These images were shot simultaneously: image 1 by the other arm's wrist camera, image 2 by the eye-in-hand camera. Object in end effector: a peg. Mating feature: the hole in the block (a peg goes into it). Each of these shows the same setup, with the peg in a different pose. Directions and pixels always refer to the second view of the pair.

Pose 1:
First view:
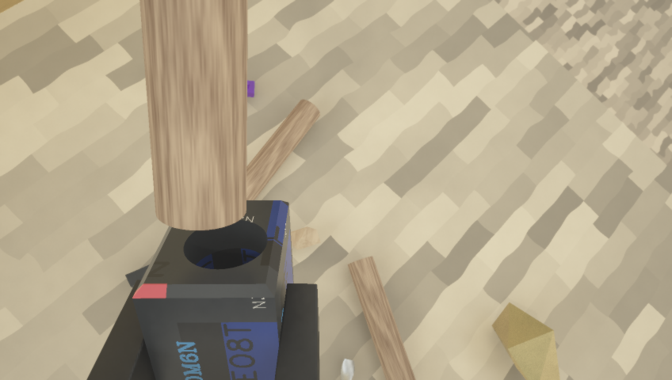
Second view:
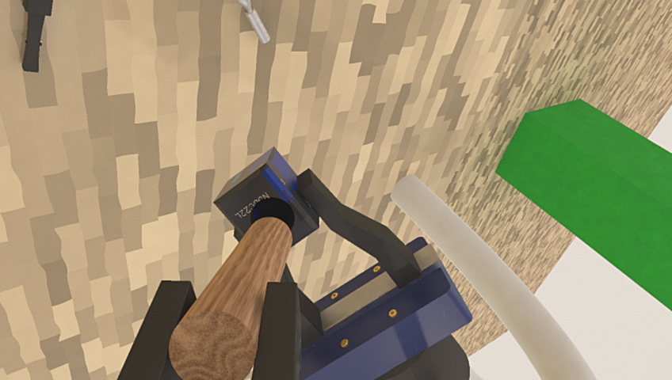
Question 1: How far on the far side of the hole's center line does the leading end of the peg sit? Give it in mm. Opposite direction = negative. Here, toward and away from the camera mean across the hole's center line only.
+5.4

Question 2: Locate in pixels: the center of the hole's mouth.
(272, 218)

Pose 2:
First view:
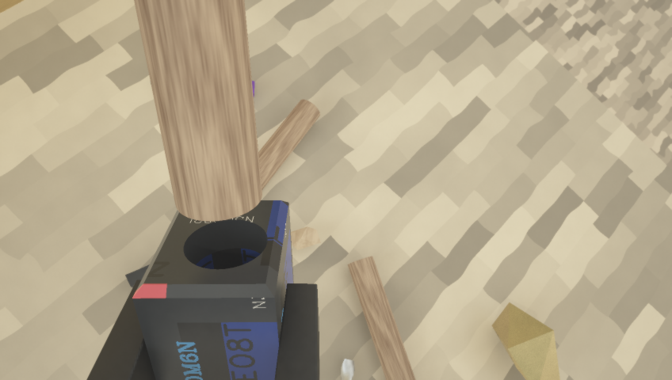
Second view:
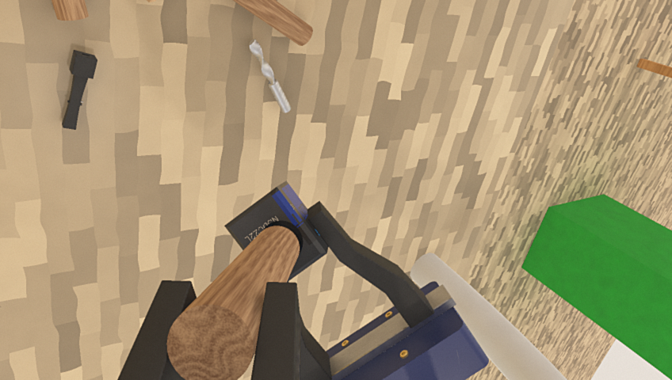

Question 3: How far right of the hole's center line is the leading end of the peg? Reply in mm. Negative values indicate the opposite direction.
0.0

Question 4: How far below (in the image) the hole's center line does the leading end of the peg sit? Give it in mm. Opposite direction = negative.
0.0

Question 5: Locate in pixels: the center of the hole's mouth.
(281, 242)

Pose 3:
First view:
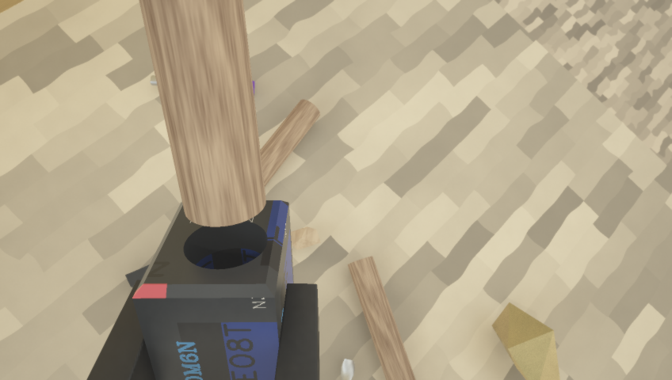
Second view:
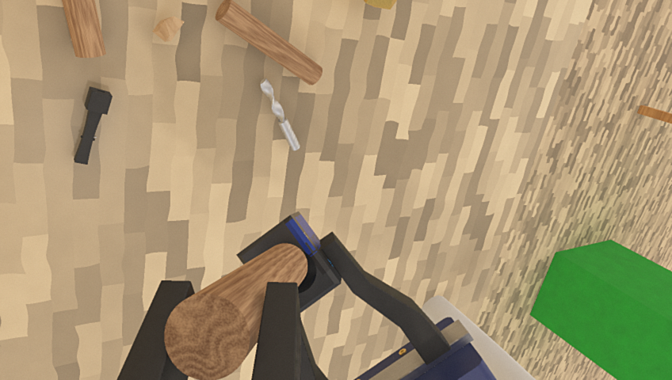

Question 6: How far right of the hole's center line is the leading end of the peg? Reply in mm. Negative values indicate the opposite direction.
-3.2

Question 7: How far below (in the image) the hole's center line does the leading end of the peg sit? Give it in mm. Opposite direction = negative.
-4.2

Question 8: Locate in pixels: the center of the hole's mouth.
(294, 271)

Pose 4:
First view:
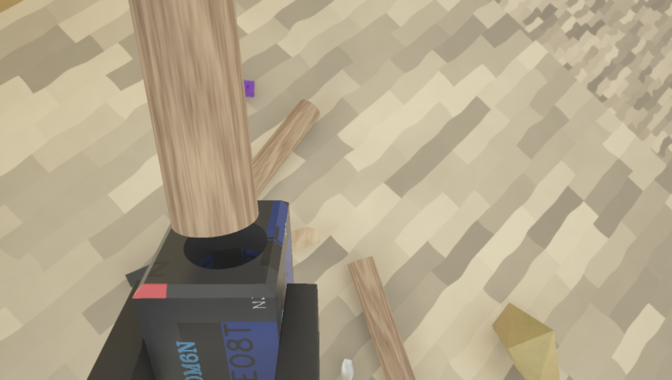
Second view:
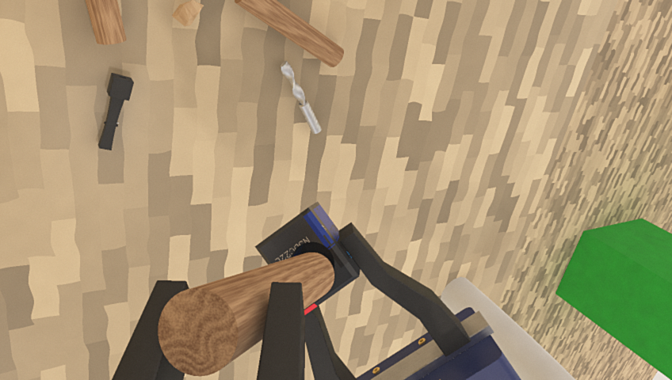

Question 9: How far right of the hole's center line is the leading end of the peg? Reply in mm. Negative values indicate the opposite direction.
+1.3

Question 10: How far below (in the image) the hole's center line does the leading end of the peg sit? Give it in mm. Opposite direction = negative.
+3.1

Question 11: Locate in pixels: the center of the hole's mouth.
(312, 264)
